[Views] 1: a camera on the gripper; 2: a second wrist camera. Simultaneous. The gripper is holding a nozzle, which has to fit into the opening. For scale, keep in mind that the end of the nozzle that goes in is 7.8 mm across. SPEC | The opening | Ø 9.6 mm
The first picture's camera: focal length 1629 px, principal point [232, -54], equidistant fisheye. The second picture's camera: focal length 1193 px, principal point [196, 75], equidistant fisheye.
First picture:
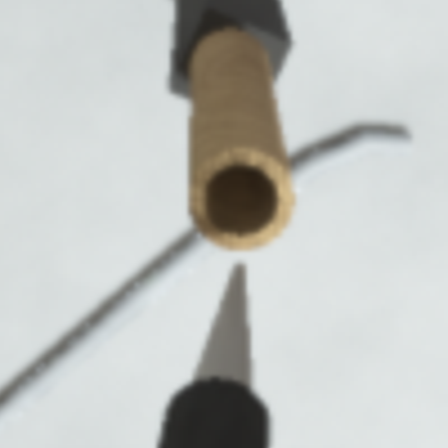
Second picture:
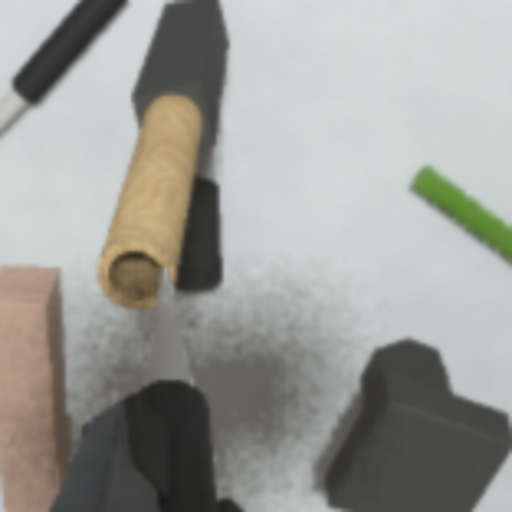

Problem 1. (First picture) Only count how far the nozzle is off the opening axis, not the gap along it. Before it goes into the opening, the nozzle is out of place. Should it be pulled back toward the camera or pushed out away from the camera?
Pulled back

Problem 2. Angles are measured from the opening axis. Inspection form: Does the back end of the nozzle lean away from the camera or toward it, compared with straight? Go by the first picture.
The back end leans 4° away from the camera.

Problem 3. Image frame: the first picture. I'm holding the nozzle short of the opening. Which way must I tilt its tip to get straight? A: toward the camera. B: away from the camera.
B

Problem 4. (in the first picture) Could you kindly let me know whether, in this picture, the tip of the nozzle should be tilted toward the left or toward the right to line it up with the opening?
The tip should be tilted toward the left.

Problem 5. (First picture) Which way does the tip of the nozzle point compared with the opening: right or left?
Right
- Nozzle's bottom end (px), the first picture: [239, 267]
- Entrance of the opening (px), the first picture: [241, 200]
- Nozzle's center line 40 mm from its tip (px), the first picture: [217, 422]
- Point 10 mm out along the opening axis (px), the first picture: [243, 224]
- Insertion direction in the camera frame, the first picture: [-0.02, -0.14, 0.99]
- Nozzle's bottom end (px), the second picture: [165, 272]
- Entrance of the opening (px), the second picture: [135, 275]
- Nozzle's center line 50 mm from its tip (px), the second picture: [170, 453]
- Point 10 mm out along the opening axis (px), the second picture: [129, 303]
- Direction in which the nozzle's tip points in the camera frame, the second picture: [-0.04, -0.32, 0.94]
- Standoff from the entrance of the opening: 5.8 mm
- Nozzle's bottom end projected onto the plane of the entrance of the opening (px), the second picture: [168, 256]
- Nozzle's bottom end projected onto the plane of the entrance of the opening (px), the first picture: [238, 251]

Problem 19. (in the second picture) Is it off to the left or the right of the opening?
right

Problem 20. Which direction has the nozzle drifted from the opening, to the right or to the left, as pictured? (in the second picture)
It has drifted to the right.

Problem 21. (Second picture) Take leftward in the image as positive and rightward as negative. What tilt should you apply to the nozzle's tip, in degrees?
-6°

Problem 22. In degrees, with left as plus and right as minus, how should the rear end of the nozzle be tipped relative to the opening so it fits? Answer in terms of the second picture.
+6°
